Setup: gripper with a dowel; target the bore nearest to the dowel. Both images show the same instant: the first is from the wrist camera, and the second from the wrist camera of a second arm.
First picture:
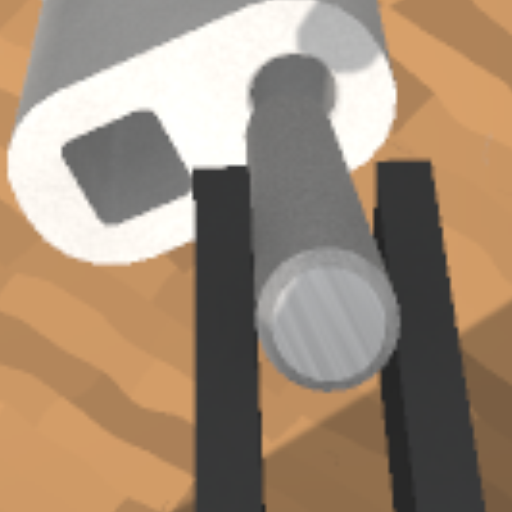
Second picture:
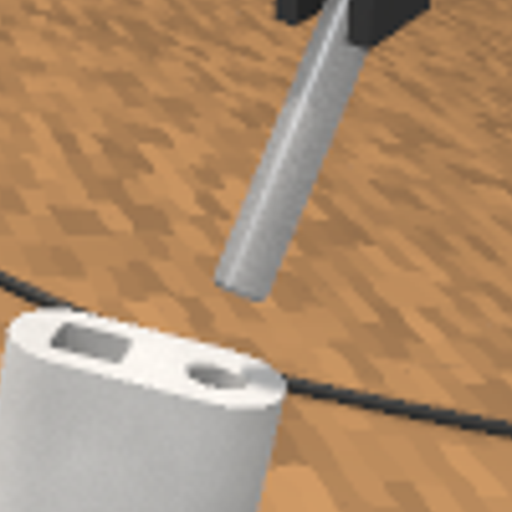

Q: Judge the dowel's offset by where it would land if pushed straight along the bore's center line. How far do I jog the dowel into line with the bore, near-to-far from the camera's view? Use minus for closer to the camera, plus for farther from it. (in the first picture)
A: +2 mm

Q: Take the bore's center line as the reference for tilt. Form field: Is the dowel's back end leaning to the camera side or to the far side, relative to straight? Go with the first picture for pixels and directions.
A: The back end leans 19.4° to the camera side.

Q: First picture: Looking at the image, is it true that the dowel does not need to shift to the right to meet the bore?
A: No
